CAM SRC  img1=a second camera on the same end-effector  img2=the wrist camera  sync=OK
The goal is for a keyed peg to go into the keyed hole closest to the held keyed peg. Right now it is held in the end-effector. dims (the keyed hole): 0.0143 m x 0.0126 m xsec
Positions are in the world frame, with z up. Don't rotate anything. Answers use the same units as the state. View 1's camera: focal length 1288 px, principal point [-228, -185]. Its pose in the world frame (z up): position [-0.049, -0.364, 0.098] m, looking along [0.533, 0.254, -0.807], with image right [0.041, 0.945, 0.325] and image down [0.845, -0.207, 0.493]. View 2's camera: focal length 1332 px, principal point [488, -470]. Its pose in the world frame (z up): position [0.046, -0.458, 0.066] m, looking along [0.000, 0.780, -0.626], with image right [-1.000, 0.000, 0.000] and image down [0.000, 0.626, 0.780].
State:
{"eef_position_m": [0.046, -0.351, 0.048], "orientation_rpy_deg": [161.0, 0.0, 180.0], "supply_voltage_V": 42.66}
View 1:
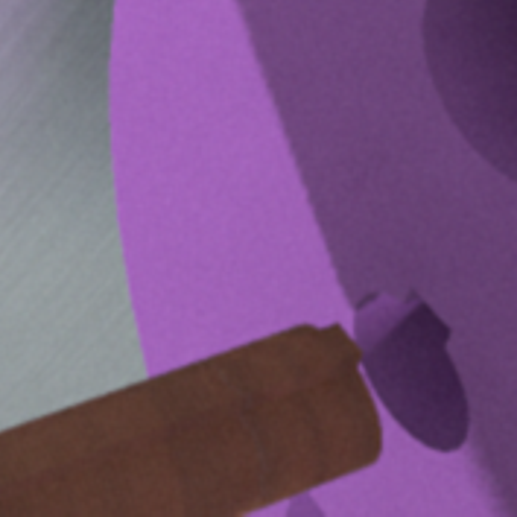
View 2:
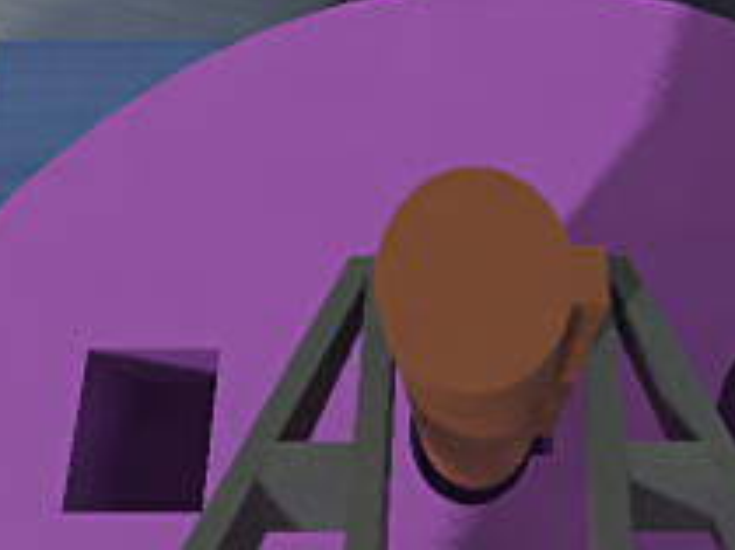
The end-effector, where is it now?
[0.046, -0.351, 0.048]
